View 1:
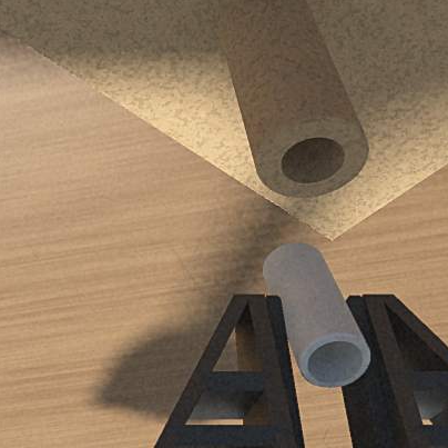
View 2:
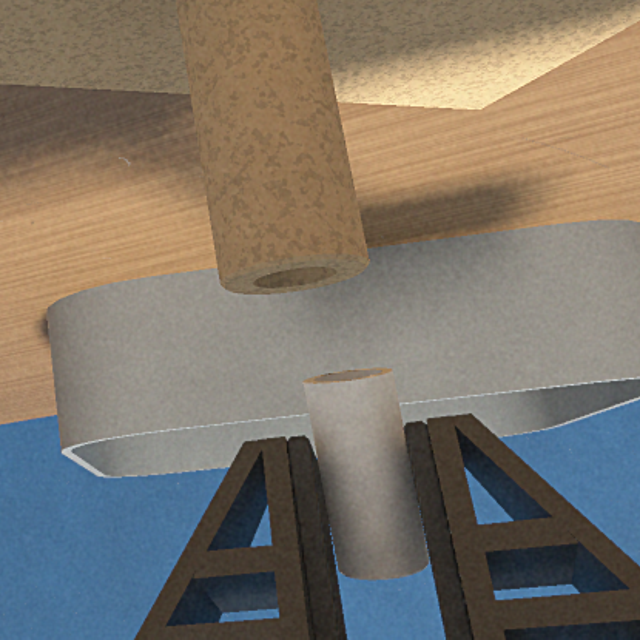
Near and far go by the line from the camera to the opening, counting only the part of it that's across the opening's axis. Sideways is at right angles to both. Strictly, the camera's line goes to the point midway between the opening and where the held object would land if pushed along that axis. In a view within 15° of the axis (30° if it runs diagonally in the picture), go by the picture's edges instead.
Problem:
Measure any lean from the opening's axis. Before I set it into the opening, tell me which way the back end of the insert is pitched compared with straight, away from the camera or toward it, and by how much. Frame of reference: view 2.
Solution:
Away from the camera by 14°

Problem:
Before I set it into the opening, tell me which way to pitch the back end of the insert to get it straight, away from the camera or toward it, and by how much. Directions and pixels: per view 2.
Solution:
Toward the camera by 14°

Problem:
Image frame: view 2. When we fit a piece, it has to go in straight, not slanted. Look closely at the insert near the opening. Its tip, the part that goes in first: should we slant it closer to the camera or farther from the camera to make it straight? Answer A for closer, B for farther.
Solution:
B

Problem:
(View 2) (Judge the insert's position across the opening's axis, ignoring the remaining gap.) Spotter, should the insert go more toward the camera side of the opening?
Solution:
No

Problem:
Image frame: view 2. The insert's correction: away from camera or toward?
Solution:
Away from the camera.

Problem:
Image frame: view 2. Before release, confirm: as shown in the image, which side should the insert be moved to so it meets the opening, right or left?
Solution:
Left

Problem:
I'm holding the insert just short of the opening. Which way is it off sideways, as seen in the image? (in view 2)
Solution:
Right.
